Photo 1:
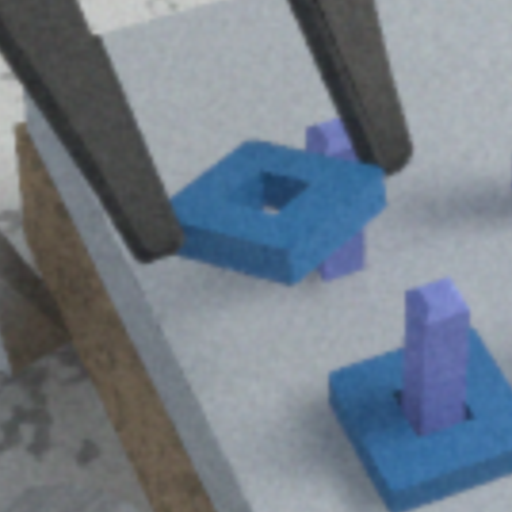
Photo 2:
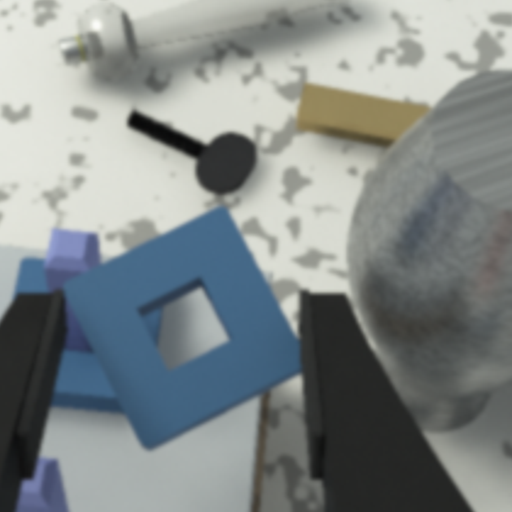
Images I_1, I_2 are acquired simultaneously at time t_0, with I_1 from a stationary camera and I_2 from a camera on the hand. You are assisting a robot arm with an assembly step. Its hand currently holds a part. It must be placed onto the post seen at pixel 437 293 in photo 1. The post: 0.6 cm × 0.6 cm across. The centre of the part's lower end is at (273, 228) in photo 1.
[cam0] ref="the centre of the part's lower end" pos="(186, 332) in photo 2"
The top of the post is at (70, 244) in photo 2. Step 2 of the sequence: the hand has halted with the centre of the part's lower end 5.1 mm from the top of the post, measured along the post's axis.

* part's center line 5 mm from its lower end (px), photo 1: (268, 193)
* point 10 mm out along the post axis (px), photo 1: (439, 237)
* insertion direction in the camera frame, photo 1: [-0.03, 0.77, 0.63]
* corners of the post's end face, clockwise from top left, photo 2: (58, 231), (87, 234), (83, 258), (54, 255)
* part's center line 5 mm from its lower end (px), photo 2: (184, 323)
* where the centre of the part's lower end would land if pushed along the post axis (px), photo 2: (186, 353)
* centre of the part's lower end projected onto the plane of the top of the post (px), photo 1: (273, 257)

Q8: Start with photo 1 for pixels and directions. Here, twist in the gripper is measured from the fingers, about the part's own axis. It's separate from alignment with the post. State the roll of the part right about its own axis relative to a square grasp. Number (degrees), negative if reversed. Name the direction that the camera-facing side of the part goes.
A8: 27

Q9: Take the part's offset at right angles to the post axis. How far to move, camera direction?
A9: 5.9 mm toward the camera.

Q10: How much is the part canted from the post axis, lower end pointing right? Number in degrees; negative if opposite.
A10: 7

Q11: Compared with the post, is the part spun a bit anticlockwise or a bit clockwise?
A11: anticlockwise

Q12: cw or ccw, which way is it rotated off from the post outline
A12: ccw

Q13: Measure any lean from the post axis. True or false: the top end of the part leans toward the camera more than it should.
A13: False

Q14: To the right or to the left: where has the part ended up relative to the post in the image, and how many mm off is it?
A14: To the left, 20.4 mm

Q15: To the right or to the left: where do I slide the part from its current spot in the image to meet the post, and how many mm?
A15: To the right, 20.4 mm

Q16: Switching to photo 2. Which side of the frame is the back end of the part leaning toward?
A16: Left
